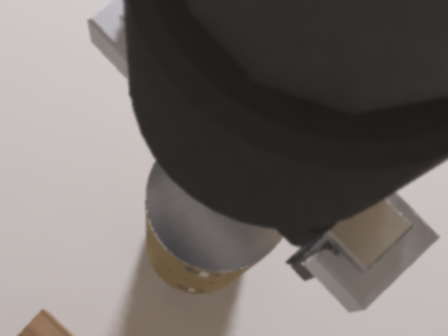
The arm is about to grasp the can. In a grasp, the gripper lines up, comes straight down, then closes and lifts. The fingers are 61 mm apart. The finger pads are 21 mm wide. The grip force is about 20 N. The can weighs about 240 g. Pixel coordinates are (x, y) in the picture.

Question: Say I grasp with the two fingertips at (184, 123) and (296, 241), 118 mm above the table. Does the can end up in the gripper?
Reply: Yes
